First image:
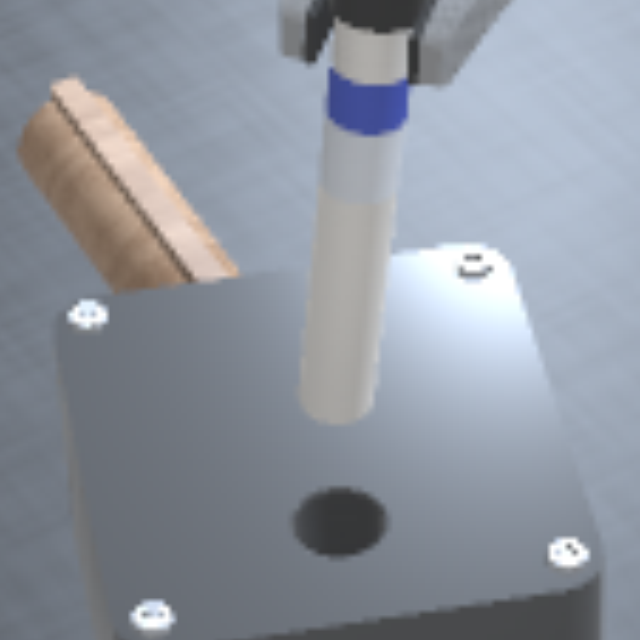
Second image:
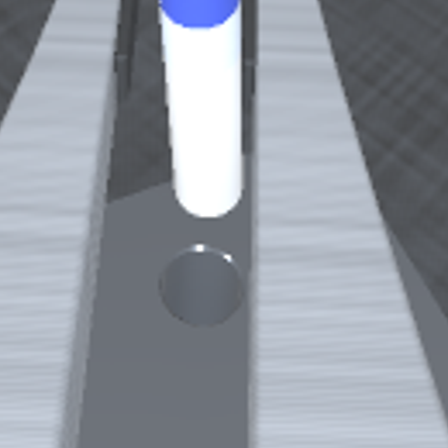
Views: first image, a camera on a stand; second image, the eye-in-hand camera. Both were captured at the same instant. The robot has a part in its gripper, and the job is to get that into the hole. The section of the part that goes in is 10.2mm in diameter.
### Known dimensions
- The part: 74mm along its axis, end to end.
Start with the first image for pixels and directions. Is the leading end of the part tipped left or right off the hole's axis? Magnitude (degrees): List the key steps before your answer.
Leading end at (335, 403)
50 mm back along its center line: (368, 92)
If it were straight, that would be at (323, 109)
The difference has a component of 45.6 px right
At about 7.95 px/mm, that's 45.6 / 7.95 = 5.7 mm
Its back end leans asin(5.7 / 50) = 7° that way, so its leading end points left
Answer: 7° left

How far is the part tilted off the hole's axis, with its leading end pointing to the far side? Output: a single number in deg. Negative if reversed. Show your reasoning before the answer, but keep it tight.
If it were straight, the part would be seen about 47° from end-on
It's seen about 52° from end-on
Its back end leans 52 - 47 = 5° to the far side, so its leading end points to the near side
Answer: -5

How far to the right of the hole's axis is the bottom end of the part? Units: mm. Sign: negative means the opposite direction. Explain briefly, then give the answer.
Leading end at (335, 403), hole at (339, 522)
Gap along the axis ≈ 23.7 mm
Pushed straight in, it lands at (340, 528)
Its miss has a component of 0.9 px right
Scale that way ≈ 7.21 px/mm
Offset = 0.9 / 7.21 = 0.1 mm
Answer: 0.1
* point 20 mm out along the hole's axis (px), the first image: (334, 416)
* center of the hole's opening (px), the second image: (201, 285)
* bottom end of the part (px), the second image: (208, 188)
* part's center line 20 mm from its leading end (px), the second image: (205, 114)
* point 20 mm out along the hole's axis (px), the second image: (210, 210)
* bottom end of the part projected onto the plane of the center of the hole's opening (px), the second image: (198, 277)
